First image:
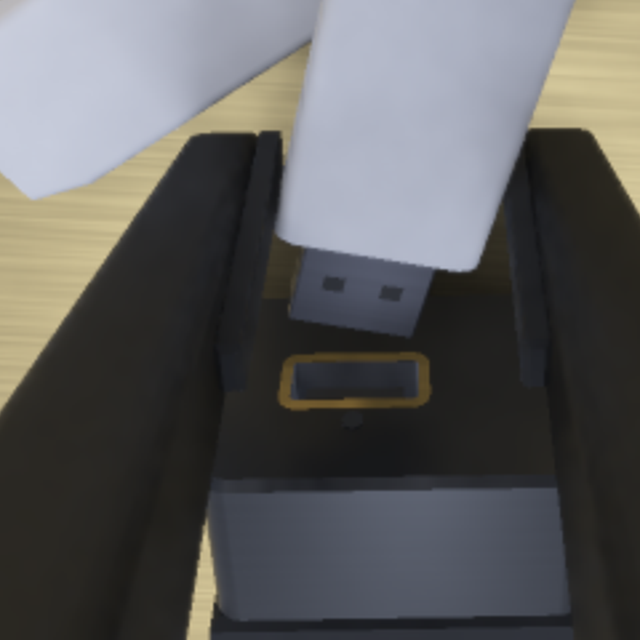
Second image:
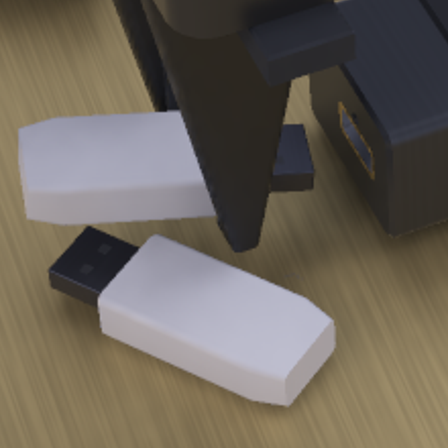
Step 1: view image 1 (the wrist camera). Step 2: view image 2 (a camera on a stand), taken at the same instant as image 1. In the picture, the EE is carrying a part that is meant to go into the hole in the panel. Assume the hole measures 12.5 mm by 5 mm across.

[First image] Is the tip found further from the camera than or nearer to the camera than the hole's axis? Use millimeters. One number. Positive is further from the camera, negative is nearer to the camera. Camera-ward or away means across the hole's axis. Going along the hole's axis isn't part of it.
0
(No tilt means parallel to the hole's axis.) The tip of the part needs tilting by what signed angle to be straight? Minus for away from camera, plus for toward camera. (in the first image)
+8°
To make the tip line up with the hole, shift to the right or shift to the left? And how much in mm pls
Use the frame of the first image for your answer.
0 mm
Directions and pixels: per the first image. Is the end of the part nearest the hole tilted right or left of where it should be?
left
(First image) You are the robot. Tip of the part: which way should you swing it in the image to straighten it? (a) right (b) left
a
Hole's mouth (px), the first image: (355, 380)
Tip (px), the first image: (351, 310)
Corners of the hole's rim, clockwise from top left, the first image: (294, 362), (418, 360), (418, 398), (289, 400)
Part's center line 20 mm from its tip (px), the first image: (396, 156)
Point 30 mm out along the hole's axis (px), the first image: (341, 124)
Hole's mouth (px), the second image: (356, 140)
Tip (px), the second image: (308, 156)
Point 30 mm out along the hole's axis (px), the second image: (191, 195)
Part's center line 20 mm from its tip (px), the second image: (190, 163)
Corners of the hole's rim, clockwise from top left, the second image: (341, 106), (371, 154), (372, 174), (342, 127)
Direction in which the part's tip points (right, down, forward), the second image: [0.98, -0.06, 0.21]
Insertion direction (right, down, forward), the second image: [0.91, -0.31, 0.28]
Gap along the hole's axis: 9 mm
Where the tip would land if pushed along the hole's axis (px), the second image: (356, 140)
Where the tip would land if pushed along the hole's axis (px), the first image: (355, 380)
